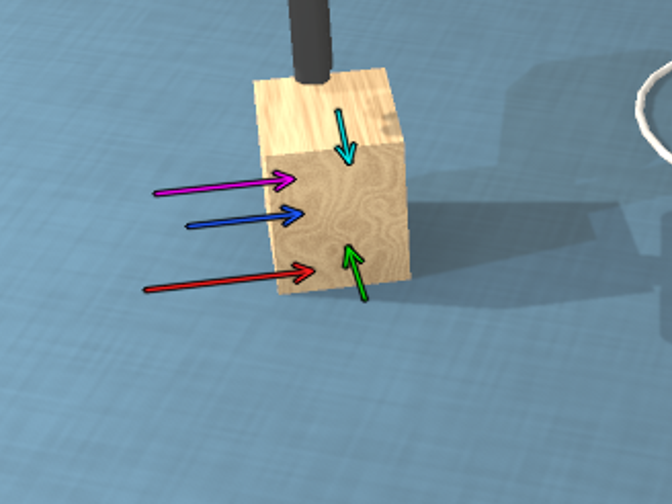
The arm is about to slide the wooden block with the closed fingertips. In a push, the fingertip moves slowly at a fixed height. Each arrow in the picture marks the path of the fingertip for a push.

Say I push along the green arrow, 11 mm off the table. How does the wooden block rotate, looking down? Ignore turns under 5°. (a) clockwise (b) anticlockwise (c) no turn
c
